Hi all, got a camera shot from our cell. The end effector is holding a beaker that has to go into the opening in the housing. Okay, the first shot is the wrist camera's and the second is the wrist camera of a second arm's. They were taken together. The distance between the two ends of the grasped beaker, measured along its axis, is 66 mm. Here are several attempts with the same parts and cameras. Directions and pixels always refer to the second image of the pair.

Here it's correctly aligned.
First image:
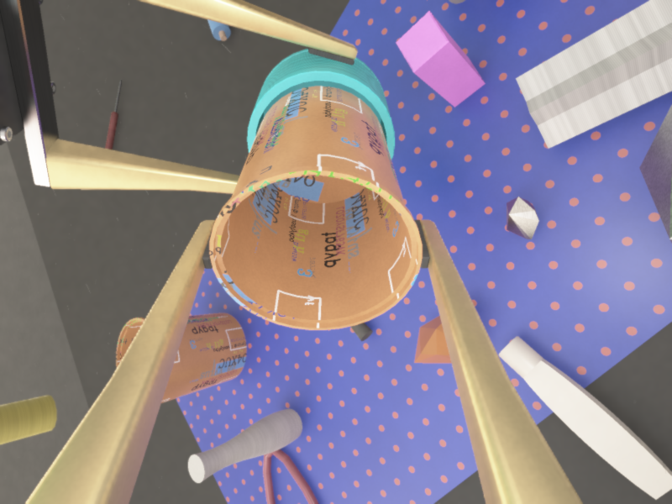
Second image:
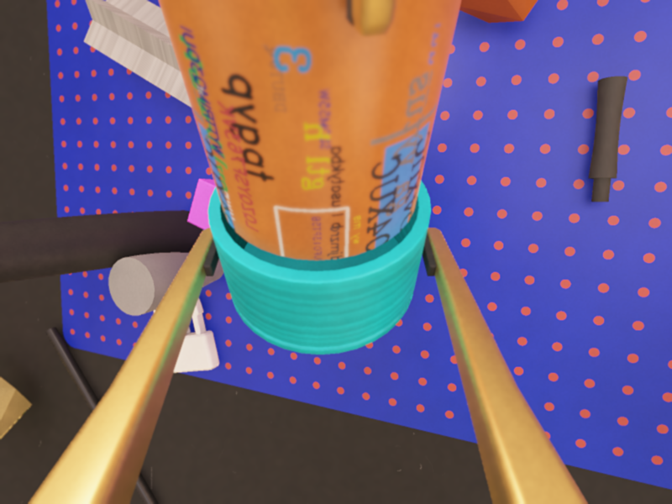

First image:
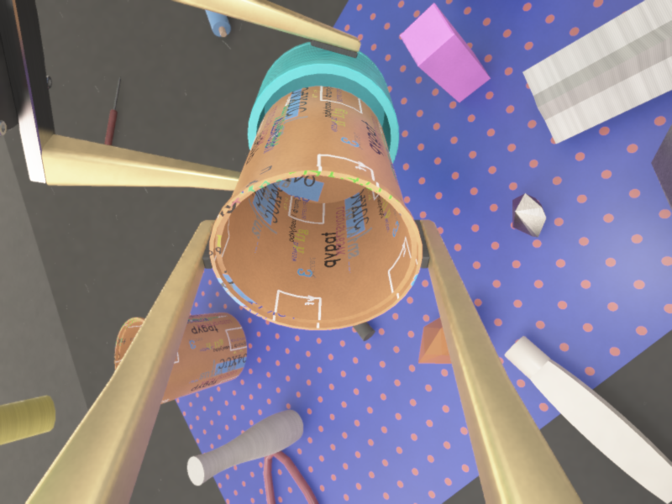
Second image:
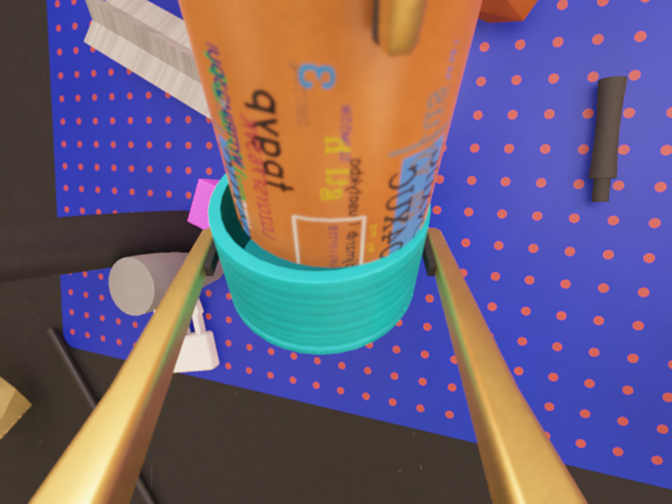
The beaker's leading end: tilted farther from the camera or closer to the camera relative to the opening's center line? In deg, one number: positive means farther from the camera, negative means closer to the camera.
0
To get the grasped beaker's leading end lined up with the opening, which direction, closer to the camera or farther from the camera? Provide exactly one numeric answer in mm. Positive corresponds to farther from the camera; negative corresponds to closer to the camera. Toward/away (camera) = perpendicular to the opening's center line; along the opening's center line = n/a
0.2
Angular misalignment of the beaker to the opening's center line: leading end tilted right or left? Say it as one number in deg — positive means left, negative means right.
0
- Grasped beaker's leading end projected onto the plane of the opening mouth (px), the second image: [332, 196]
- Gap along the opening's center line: 0.1 mm

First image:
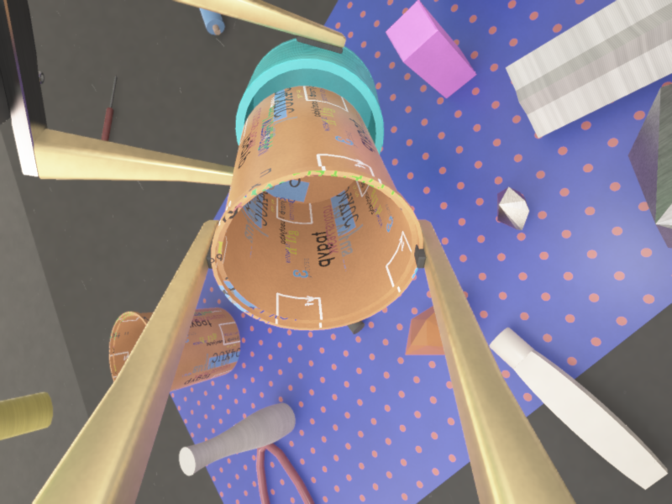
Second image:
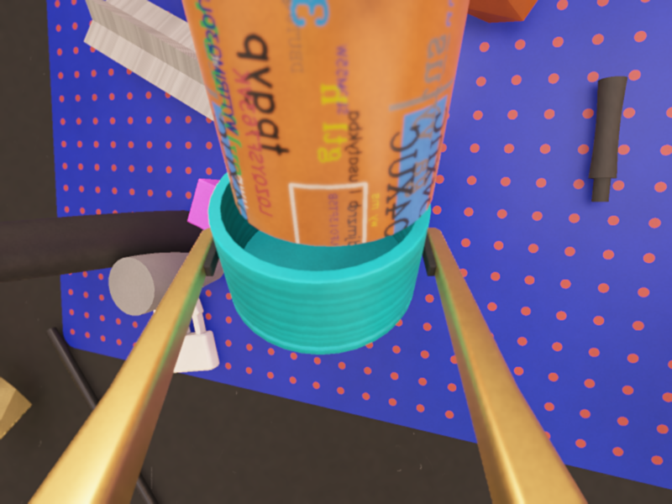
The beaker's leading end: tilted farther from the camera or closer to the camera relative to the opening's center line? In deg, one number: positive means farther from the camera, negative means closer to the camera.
-6
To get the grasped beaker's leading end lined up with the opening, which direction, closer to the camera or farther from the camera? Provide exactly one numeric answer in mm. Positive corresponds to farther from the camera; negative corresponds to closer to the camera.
0.8
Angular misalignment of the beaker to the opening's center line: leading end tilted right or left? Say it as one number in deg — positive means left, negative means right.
-1
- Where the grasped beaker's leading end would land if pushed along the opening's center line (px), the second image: [333, 198]
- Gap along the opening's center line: 5.0 mm

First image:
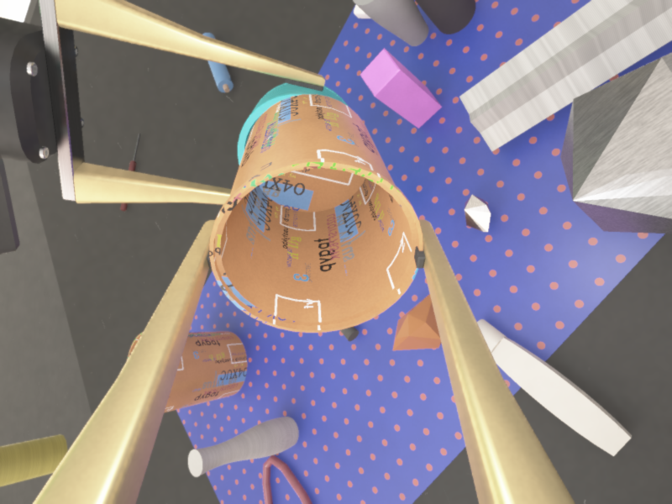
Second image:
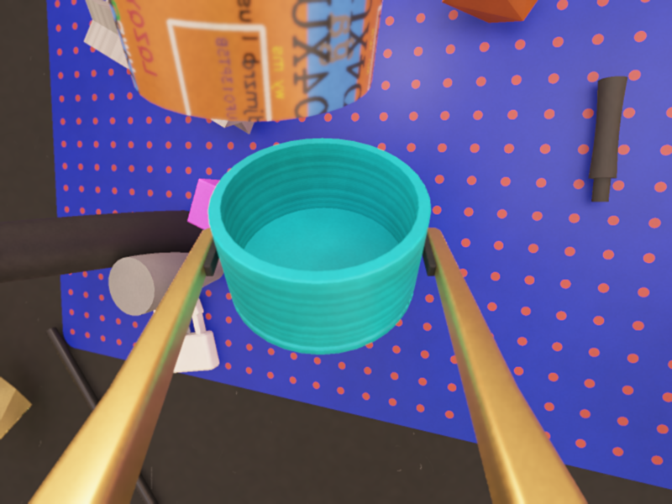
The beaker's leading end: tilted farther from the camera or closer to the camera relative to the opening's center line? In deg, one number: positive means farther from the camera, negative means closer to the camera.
-5
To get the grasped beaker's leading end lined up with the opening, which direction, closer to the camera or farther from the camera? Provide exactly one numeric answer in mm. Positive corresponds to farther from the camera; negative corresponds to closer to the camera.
-5.8
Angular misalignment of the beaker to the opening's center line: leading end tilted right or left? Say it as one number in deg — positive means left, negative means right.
3
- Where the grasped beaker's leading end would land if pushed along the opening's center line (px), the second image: [273, 186]
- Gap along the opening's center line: 31.0 mm

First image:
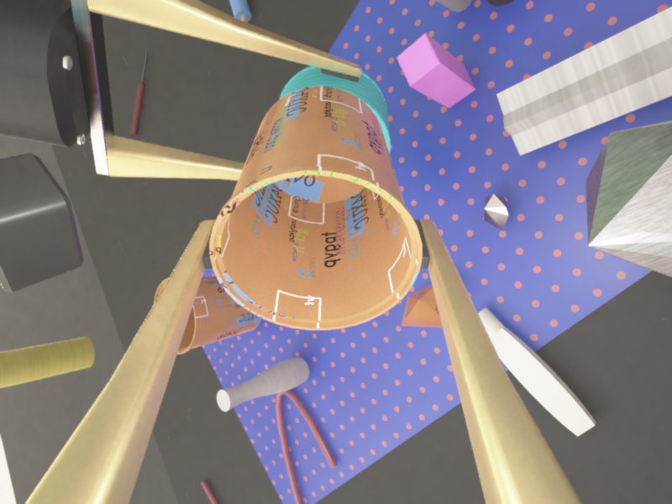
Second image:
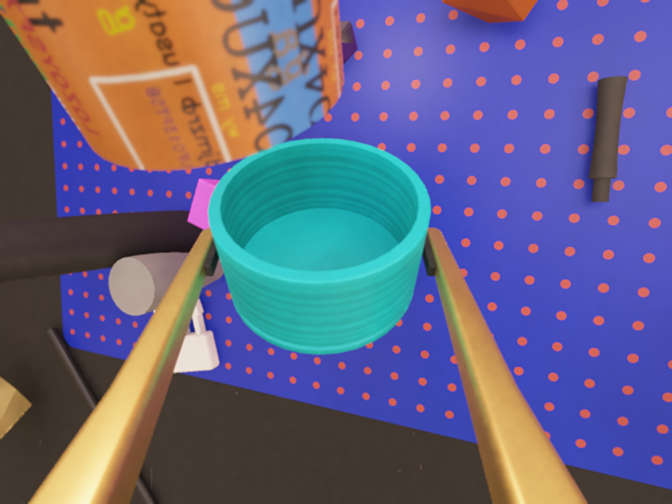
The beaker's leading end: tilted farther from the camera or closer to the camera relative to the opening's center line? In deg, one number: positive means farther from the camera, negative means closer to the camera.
-2
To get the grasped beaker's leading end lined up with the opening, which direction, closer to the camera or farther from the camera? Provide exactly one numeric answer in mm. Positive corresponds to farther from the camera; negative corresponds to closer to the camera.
4.2
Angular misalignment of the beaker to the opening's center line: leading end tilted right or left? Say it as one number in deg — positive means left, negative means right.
-7
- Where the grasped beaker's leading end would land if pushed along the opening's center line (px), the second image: [244, 215]
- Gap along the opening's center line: 31.5 mm

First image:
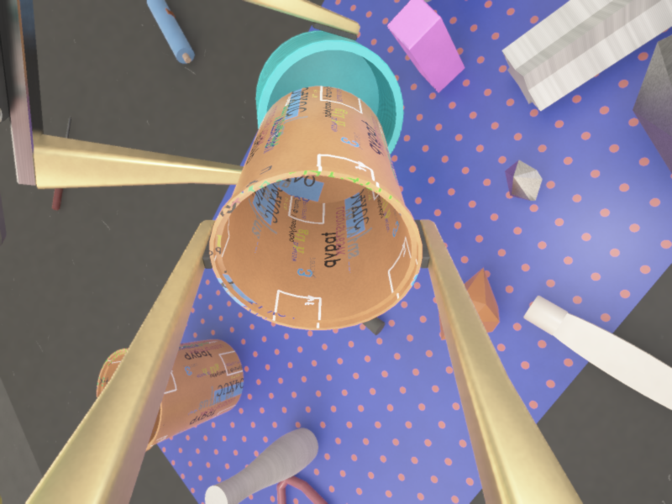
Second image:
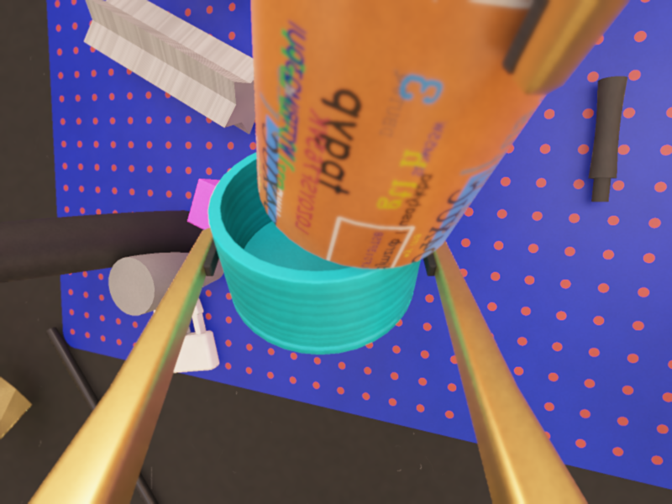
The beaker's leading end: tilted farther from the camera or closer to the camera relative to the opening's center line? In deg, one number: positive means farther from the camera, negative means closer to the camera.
8
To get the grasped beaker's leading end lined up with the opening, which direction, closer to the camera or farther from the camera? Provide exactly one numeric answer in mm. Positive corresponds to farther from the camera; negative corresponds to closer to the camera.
2.9
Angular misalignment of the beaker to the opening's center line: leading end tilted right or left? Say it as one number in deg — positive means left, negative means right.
9
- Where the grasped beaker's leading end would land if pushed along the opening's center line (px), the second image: [358, 204]
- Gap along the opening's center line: 6.4 mm
